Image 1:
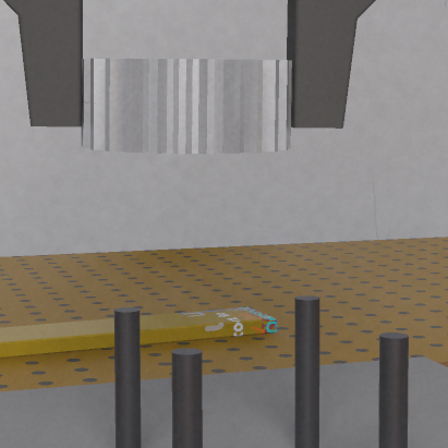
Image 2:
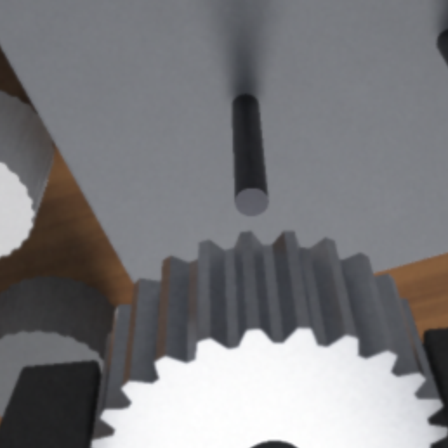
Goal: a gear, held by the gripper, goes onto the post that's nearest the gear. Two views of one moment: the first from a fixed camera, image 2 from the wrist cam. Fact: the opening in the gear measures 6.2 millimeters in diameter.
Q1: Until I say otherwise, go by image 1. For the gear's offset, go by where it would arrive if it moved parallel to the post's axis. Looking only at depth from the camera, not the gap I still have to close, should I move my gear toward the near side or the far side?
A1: Toward the near side.
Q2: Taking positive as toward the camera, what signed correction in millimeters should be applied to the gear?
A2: +2 mm
